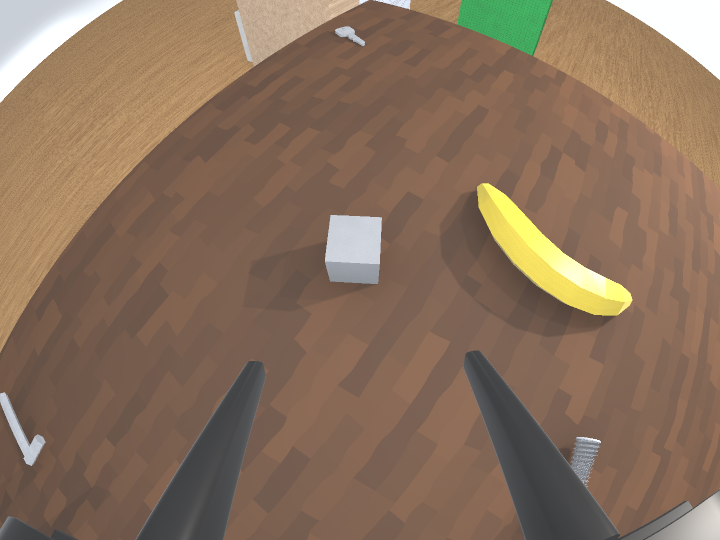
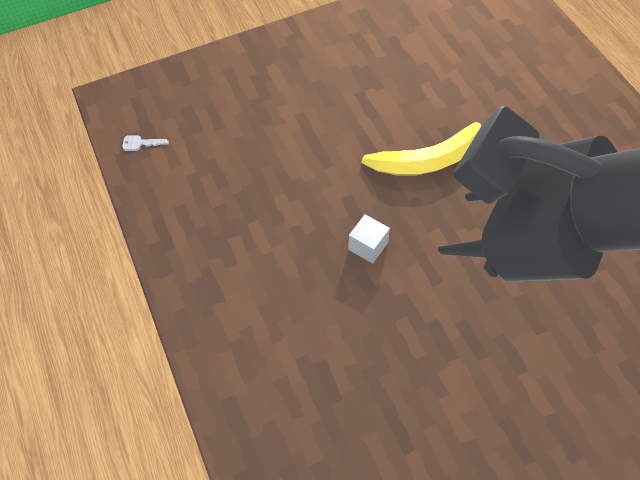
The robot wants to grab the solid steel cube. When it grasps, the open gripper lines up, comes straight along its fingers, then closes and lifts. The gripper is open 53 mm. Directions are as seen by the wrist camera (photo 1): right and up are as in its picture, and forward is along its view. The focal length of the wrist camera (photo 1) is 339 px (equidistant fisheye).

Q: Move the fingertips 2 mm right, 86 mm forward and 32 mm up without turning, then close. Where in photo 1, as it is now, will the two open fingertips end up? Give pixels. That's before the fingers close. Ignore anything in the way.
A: (313, 259) and (417, 254)

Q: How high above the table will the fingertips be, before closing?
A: 26 mm

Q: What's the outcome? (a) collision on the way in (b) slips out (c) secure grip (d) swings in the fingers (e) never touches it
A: c
